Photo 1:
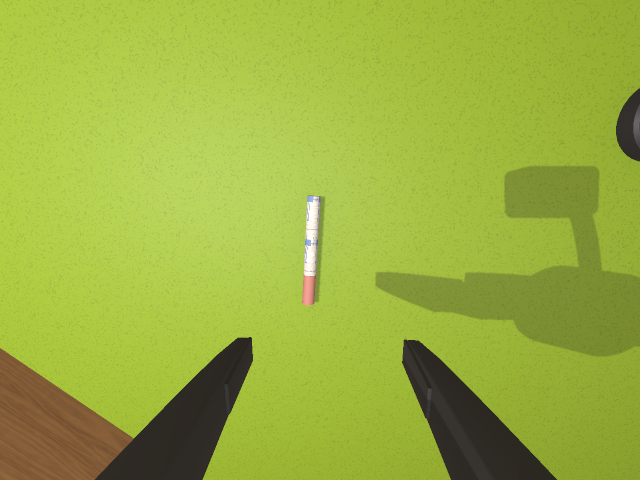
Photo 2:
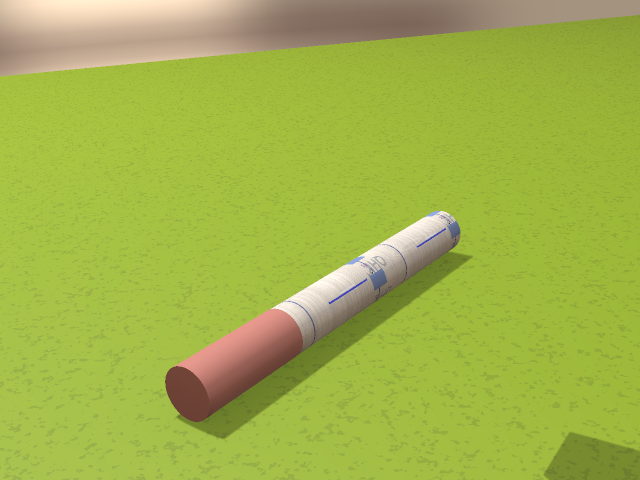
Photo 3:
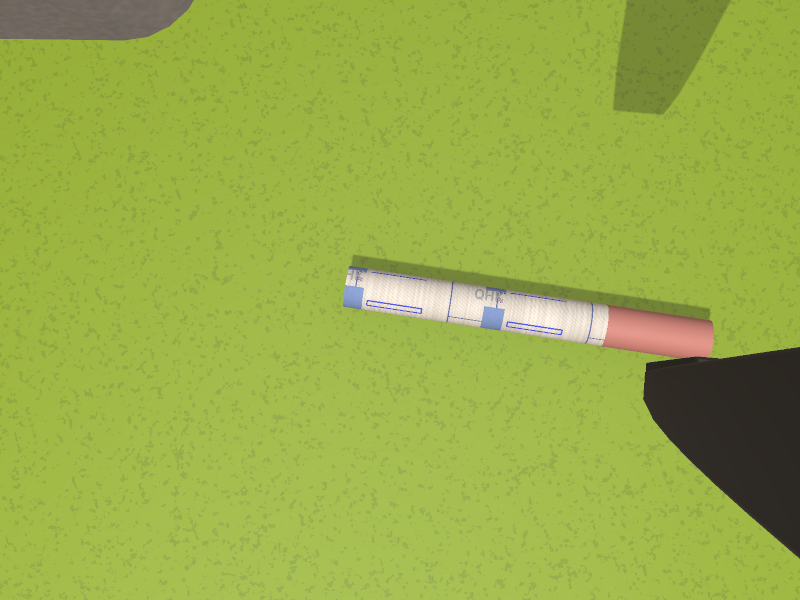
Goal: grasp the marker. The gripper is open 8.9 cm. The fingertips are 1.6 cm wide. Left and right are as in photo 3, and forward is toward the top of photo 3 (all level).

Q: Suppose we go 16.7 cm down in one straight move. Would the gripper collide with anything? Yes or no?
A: No
